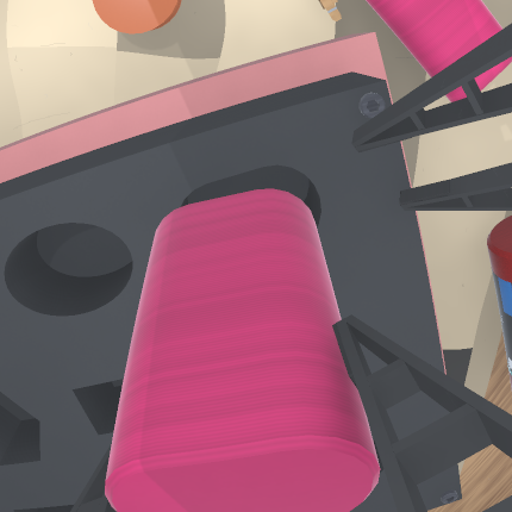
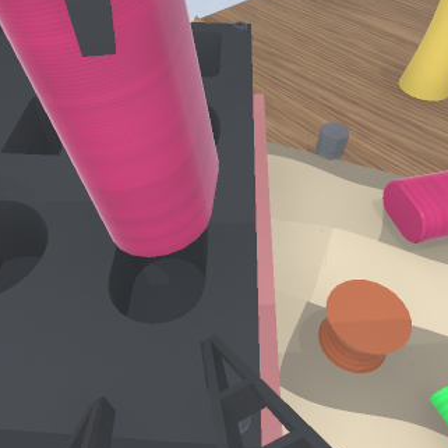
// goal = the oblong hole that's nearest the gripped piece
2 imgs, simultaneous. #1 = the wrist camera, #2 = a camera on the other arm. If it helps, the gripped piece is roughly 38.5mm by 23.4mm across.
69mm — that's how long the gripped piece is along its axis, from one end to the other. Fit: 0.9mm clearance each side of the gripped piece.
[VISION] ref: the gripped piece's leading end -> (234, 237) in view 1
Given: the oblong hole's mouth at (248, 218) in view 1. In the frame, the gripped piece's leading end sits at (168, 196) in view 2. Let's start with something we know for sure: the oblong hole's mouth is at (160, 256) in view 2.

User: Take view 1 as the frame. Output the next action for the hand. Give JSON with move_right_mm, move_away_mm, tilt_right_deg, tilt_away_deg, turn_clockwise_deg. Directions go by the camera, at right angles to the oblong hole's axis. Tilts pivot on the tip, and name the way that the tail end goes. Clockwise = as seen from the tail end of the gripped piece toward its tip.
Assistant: {"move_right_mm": 3.6, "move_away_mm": 1.9, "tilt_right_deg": -1, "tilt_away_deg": -11, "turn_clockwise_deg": -4}
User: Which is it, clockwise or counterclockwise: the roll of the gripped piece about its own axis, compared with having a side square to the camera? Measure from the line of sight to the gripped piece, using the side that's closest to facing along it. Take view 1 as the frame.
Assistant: counterclockwise
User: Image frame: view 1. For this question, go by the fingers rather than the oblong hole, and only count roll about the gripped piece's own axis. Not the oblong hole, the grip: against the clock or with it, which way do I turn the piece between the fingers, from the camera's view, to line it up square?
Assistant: against
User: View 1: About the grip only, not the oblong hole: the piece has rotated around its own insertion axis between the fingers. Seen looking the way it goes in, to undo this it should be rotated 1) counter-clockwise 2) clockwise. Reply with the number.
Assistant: 1
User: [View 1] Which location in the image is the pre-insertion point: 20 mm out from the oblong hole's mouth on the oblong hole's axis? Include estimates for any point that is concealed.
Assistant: (249, 244)
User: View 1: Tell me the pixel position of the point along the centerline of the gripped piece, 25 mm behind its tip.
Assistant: (235, 304)
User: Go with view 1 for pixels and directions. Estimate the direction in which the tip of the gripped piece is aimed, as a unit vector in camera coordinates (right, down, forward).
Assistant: [-0.09, -0.46, 0.88]
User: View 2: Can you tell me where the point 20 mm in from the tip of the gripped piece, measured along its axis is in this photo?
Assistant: (144, 126)
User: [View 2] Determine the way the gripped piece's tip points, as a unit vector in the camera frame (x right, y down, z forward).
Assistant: [0.19, 0.68, 0.71]
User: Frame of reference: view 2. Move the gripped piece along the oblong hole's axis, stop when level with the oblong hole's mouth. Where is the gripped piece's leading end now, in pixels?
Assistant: (172, 248)
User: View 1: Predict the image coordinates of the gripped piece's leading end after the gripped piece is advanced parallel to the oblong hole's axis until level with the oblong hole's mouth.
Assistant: (235, 211)
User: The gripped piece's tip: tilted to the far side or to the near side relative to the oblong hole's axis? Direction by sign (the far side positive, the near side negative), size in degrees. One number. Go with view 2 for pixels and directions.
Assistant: -4
